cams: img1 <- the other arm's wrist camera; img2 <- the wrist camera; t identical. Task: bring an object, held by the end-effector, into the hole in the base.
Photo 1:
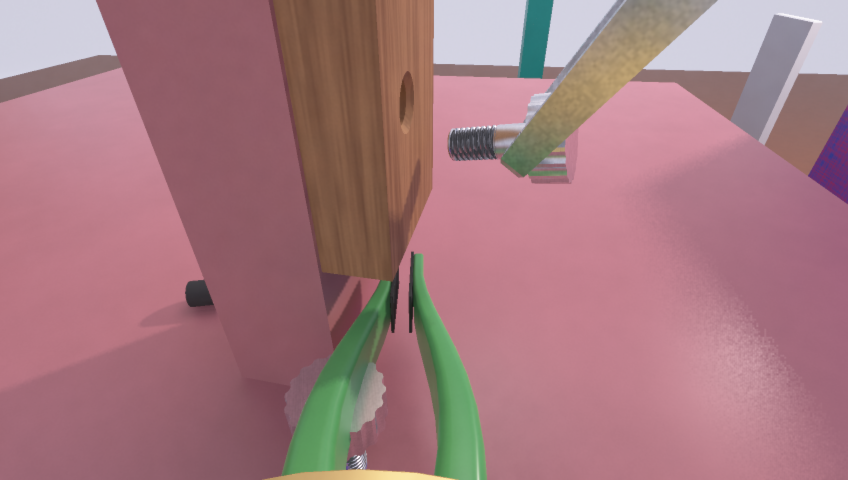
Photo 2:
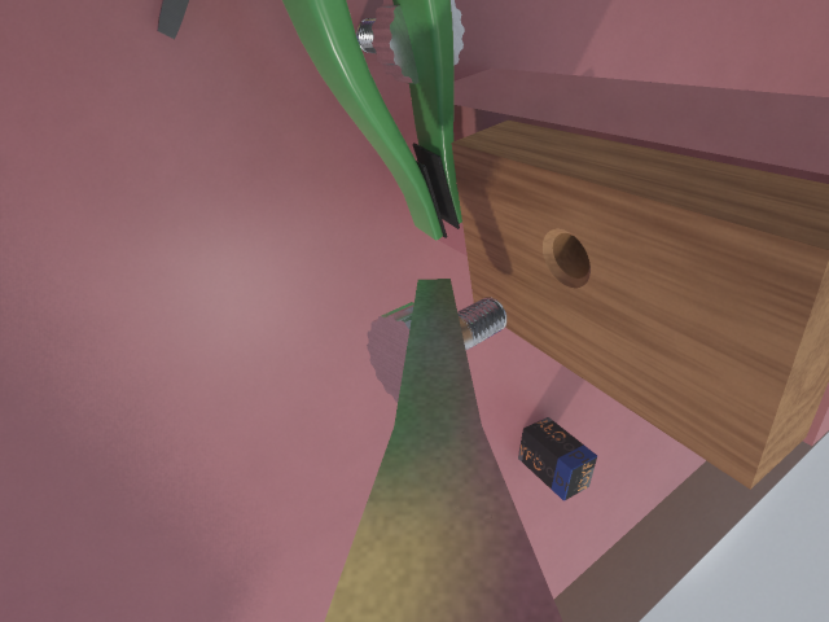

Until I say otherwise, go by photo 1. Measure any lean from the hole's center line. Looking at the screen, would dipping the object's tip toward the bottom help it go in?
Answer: No
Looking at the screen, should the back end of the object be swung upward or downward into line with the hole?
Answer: downward
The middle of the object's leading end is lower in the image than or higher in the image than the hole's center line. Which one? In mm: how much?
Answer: 11.9 mm lower
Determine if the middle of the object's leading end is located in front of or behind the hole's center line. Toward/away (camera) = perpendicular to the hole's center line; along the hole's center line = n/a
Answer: behind
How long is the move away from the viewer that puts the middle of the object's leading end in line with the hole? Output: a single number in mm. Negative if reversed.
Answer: -29.5
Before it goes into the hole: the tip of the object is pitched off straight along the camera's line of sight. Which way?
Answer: Away from the lens
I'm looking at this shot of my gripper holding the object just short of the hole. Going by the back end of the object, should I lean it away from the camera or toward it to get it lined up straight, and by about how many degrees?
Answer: Away from the camera, 15.5°
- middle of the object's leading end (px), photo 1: (453, 144)
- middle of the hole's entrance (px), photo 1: (407, 103)
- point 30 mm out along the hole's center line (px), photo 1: (511, 109)
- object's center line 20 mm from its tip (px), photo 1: (507, 141)
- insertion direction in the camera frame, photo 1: [-0.98, -0.11, 0.18]
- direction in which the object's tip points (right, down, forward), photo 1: [-0.89, -0.05, 0.45]
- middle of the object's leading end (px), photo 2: (493, 313)
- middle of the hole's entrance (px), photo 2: (565, 258)
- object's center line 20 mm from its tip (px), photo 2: (451, 336)
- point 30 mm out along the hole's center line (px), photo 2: (478, 306)
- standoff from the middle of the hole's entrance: 10.7 mm
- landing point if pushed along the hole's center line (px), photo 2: (518, 299)
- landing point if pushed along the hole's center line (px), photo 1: (424, 142)
